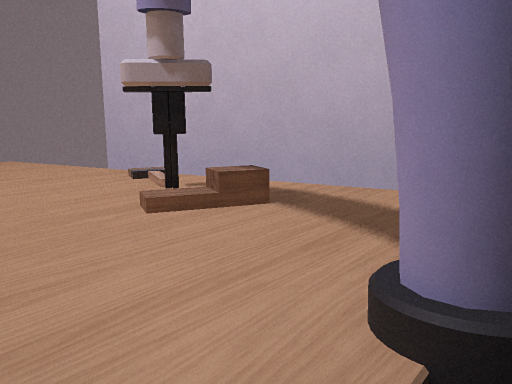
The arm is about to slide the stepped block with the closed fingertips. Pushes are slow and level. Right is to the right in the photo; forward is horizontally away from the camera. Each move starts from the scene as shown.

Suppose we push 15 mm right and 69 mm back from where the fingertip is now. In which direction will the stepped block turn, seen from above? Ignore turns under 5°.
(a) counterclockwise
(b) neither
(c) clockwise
a

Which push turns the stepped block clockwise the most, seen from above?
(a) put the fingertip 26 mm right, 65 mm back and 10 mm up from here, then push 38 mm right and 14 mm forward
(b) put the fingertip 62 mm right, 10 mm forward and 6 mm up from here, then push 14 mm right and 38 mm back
(b)

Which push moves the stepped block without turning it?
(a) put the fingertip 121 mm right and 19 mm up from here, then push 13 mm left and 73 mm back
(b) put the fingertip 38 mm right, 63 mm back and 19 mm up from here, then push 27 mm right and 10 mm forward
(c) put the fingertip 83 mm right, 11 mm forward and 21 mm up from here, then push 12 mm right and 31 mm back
(b)

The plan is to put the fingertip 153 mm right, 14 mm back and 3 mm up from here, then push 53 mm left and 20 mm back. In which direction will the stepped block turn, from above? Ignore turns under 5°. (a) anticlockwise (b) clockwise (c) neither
c

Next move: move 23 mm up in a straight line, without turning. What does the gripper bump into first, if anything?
Nothing
